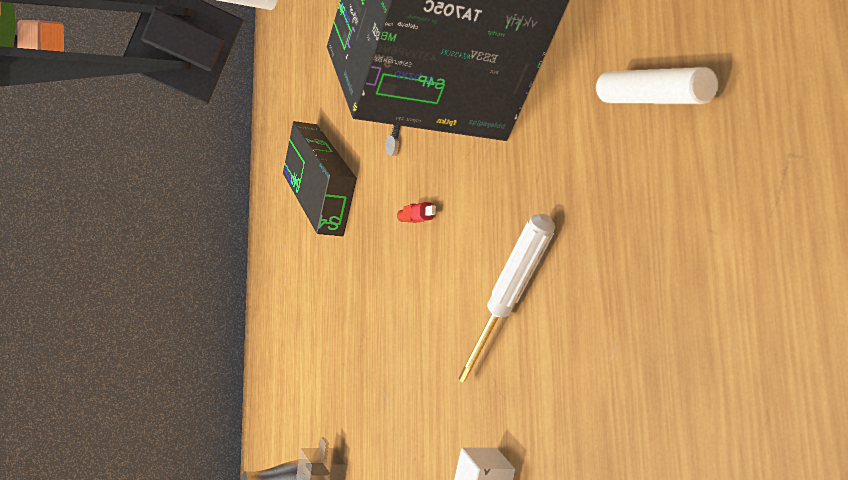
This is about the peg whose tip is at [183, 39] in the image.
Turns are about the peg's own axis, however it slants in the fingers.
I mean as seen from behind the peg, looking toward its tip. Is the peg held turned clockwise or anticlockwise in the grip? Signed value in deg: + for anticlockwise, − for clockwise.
20.1
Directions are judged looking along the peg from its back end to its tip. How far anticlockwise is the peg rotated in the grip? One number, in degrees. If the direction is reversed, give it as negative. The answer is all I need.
20.1
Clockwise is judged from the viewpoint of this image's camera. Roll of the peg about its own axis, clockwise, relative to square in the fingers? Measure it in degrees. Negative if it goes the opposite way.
20.1
